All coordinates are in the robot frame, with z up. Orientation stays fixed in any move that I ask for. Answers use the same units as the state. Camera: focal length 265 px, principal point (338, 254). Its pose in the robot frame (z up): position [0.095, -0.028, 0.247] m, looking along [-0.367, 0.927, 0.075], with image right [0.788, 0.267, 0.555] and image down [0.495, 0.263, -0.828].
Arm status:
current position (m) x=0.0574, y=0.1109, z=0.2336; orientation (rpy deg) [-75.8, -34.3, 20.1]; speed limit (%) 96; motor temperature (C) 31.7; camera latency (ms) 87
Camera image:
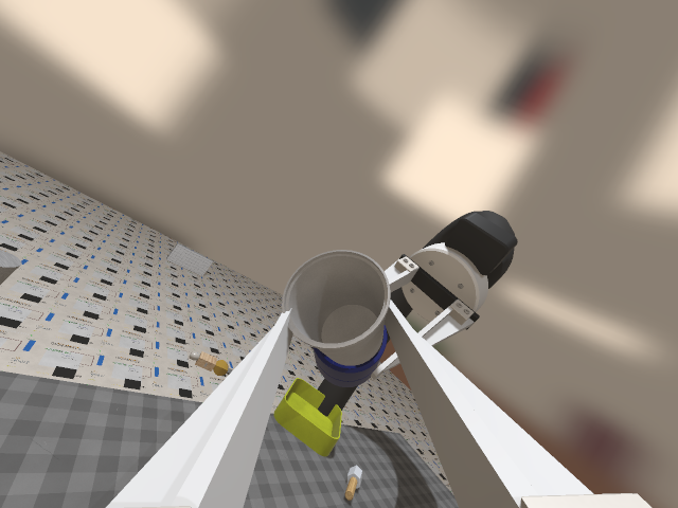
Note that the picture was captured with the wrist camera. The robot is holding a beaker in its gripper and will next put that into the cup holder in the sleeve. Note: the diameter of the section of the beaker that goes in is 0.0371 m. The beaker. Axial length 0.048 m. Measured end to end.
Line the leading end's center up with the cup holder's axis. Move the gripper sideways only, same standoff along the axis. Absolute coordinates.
x=0.0552, y=0.1114, z=0.2346

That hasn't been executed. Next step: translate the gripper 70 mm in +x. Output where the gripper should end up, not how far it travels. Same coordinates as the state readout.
x=0.1274, y=0.1109, z=0.2336
